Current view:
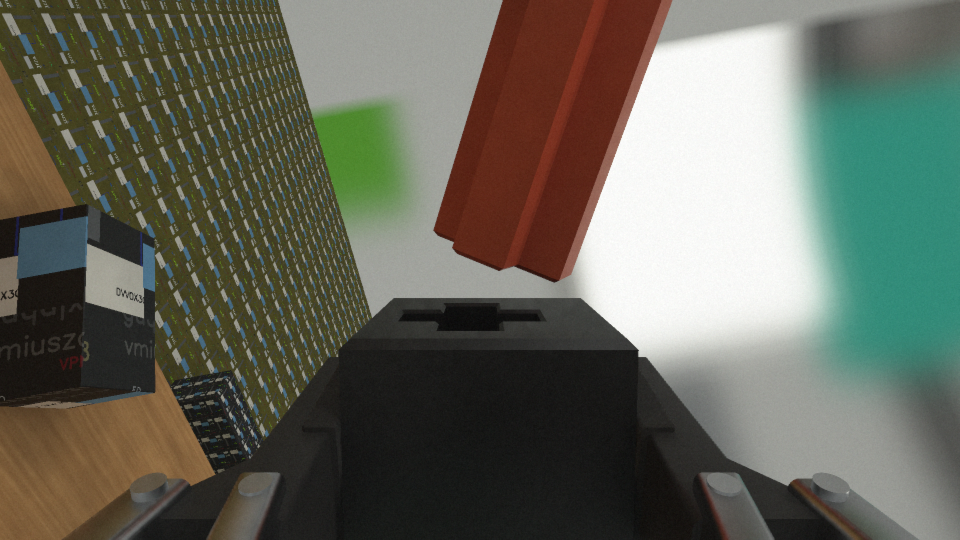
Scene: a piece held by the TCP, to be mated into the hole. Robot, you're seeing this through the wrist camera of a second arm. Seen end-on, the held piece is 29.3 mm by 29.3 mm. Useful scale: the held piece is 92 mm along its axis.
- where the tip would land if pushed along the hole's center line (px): [501, 314]
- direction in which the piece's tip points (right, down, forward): [-0.31, 0.93, 0.22]
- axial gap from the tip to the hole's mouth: 12.8 mm

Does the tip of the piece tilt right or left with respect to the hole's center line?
left

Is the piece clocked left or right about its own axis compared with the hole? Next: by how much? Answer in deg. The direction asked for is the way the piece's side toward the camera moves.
left, 21°

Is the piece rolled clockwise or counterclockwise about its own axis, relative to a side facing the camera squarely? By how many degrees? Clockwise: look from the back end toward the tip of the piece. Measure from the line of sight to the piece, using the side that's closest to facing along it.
clockwise, 17°
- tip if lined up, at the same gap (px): [469, 256]
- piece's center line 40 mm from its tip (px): [563, 70]
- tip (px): [501, 256]
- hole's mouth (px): [469, 315]

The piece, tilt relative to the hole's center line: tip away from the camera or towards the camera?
away

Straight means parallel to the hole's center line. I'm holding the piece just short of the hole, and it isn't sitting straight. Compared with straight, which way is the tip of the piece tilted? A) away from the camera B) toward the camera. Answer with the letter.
A
